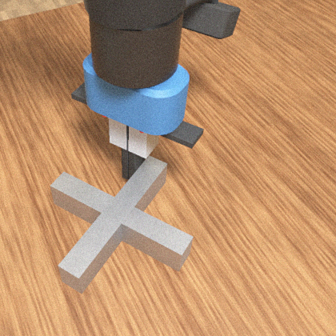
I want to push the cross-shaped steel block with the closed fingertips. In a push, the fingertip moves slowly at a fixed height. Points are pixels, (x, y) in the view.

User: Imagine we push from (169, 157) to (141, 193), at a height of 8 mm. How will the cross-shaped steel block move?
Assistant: It slides along with almost no turn.
